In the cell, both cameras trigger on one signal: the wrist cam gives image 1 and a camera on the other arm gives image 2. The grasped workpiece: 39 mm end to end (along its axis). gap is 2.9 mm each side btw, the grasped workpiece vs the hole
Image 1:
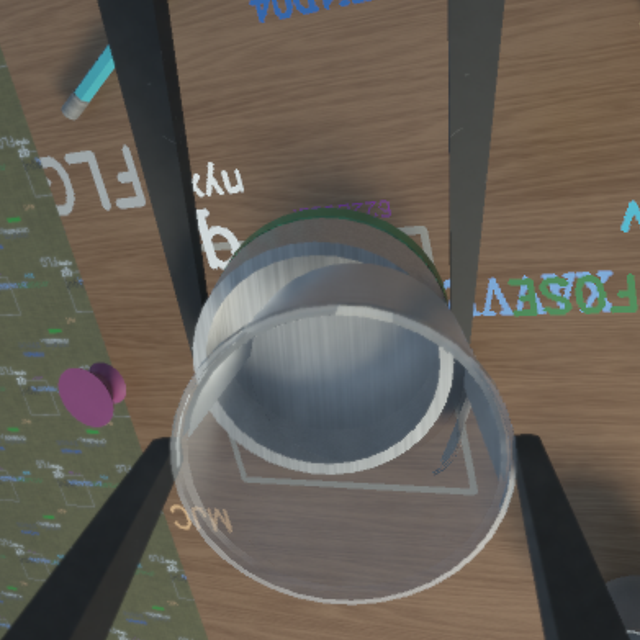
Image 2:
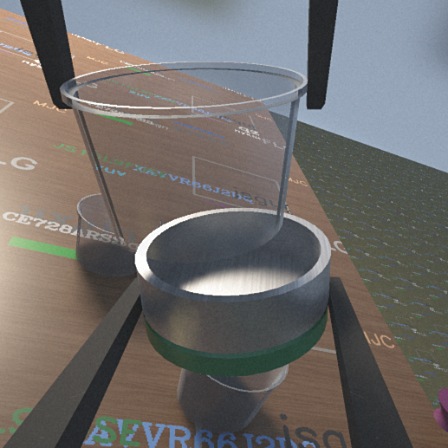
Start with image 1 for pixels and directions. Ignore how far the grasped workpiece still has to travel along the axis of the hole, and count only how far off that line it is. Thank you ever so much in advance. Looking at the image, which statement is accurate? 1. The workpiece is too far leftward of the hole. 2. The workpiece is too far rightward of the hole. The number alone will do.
2

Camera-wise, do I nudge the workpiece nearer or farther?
farther

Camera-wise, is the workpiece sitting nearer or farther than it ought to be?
nearer

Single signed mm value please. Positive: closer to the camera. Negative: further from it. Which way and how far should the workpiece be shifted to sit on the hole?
-6.9

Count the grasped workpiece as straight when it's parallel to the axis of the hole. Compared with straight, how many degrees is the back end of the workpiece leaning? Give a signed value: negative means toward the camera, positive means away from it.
-2°

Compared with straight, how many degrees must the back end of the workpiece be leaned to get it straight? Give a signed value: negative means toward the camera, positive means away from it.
+2°
